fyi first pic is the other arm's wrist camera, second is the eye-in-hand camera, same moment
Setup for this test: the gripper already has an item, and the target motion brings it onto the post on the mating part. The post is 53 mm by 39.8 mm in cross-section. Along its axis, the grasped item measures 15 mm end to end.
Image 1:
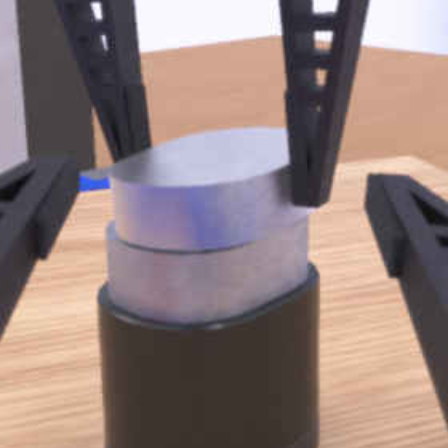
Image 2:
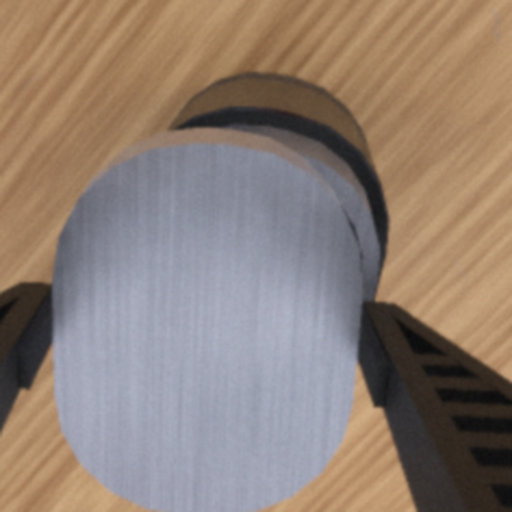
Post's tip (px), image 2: (241, 308)
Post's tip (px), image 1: (209, 218)
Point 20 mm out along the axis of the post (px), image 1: (207, 140)

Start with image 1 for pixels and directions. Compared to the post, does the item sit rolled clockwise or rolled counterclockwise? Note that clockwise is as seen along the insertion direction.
Counterclockwise
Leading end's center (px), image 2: (208, 309)
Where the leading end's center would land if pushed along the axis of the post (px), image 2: (209, 303)
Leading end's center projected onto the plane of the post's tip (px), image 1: (225, 222)

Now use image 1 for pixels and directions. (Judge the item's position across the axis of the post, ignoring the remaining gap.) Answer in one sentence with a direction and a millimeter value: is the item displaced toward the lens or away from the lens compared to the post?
It is displaced 3.4 mm toward the lens.

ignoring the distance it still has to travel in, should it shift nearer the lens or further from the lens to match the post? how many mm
further from the lens, 3.4 mm
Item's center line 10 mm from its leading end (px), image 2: (206, 331)
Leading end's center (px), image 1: (225, 211)

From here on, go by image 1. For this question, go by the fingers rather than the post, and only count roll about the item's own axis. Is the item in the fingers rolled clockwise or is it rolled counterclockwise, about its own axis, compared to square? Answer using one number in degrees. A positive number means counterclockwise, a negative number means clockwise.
1
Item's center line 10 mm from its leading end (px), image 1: (221, 171)

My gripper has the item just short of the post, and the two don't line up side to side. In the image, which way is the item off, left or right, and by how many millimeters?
Right, 4.0 mm
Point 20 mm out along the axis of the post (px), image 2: (233, 358)

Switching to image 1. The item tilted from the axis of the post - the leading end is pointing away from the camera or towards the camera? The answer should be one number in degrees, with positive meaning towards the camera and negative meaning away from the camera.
1

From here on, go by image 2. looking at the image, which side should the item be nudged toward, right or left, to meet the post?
right

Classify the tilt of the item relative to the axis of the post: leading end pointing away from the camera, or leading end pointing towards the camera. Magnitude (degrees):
Away, 2 degrees

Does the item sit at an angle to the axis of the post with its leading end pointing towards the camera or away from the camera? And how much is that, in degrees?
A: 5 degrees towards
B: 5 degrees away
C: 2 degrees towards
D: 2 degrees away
D
